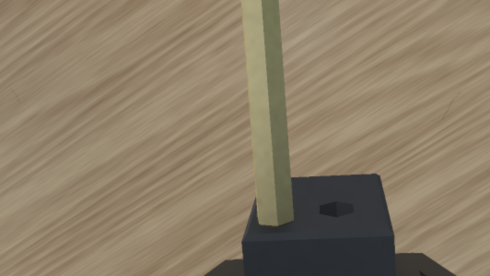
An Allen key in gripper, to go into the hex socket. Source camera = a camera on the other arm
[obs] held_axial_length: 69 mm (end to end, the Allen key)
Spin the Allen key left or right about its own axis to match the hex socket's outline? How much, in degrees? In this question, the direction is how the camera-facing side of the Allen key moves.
12° left

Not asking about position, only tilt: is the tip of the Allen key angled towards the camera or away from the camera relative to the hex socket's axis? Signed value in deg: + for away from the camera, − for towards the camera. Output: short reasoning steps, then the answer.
Tip at (275, 221)
20 mm back along its center line: (262, 39)
If it were straight, that would be at (261, 40)
The difference has a component of 1.8 px away from the camera
At about 1.27 px/mm, that's 1.8 / 1.27 = 1.4 mm
Its back end leans asin(1.4 / 20) = 4° that way, so its tip points towards the camera
Answer: -4

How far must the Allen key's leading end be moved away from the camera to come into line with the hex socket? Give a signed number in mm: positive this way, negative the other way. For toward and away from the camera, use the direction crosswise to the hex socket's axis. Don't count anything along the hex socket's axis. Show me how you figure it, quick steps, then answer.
Tip at (275, 221), hex socket at (336, 208)
Gap along the axis ≈ 0.9 mm
Pushed straight in, it lands at (276, 229)
Its miss has a component of 16.1 px towards the camera
Scale that way ≈ 3.71 px/mm
Offset = 16.1 / 3.71 = 4.3 mm
Answer: 4.3

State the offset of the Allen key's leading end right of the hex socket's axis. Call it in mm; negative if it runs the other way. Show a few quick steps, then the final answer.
Tip at (275, 221), hex socket at (336, 208)
Gap along the axis ≈ 0.9 mm
Pushed straight in, it lands at (276, 229)
Its miss has a component of 61.1 px left
Scale that way ≈ 8.76 px/mm
Offset = 61.1 / 8.76 = 7.0 mm
Answer: -7.0
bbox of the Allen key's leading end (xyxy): [258, 214, 293, 228]
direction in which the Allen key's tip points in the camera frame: [0.07, 0.99, 0.13]
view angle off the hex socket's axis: 66°
